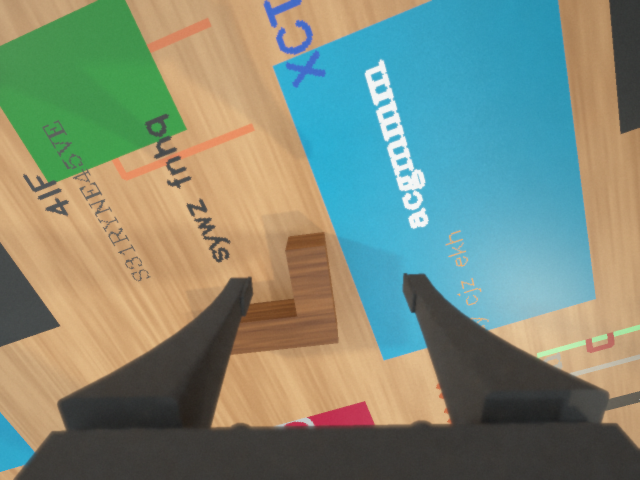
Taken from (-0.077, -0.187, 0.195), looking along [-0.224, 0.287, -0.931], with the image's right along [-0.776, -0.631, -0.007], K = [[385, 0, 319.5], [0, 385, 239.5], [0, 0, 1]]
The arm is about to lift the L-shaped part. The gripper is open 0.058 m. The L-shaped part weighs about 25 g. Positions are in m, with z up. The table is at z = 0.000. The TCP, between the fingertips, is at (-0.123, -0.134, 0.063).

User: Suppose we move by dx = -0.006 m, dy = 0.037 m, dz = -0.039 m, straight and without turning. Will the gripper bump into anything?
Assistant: No

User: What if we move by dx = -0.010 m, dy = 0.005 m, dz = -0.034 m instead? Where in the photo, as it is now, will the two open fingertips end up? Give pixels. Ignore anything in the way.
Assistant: (275, 271) and (396, 268)

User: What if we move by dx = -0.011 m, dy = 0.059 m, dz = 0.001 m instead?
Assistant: (193, 392) and (326, 390)
